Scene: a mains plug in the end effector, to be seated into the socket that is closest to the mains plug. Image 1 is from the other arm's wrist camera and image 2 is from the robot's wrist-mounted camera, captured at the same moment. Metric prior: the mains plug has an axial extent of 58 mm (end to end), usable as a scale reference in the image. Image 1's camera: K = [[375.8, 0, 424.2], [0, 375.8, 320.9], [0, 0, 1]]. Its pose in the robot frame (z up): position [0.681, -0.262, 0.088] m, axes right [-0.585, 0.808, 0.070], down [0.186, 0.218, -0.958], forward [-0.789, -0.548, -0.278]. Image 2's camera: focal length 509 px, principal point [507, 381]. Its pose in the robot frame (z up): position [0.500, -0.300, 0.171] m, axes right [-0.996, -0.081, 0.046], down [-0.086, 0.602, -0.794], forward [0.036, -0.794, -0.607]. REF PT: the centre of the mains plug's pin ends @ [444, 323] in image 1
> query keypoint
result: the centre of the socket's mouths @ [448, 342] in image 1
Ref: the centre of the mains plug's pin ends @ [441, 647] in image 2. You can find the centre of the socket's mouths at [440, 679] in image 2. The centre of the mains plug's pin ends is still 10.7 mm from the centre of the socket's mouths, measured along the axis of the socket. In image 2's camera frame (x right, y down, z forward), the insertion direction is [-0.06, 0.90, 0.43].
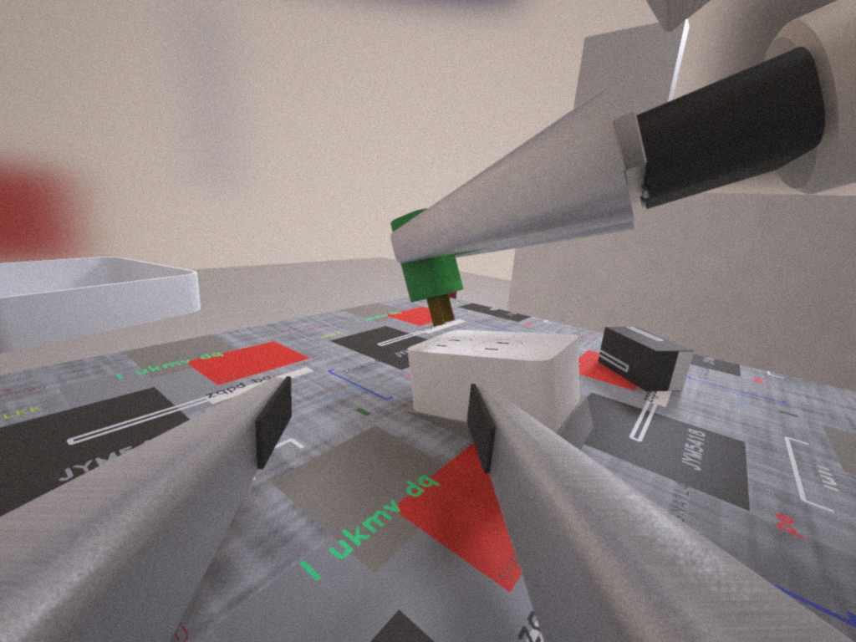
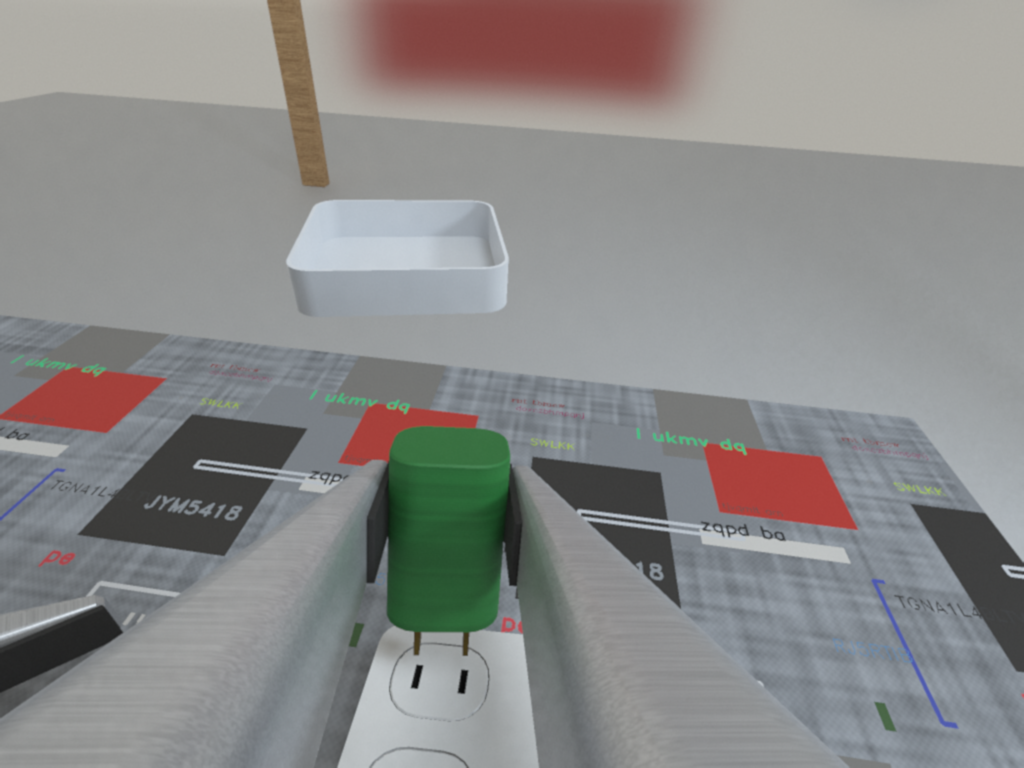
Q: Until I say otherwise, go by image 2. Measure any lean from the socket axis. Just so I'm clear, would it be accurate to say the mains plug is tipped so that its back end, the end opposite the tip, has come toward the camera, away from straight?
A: No
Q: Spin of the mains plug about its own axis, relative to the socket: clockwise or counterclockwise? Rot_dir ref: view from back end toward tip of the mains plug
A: Counterclockwise
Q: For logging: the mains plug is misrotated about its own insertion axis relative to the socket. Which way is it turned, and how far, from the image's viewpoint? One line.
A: counterclockwise 7 degrees
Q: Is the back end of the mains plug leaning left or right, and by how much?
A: Right, 2°
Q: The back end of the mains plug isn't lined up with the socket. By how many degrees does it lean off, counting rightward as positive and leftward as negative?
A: +2°
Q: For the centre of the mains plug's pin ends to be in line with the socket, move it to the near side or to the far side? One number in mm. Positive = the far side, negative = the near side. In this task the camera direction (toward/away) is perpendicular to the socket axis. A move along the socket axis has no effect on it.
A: -1.5
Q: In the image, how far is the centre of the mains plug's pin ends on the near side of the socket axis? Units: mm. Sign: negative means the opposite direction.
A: -1.5
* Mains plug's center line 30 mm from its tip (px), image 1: [430, 268]
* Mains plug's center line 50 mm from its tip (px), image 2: [449, 475]
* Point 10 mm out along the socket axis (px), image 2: [440, 654]
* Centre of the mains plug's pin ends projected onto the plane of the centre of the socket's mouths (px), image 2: [441, 673]
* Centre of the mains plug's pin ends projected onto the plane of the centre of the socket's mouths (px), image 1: [446, 342]
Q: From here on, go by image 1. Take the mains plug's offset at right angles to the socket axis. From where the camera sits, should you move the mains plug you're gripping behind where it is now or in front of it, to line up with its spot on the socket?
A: In front
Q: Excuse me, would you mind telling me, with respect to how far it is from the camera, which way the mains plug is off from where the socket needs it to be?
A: Too far from the camera
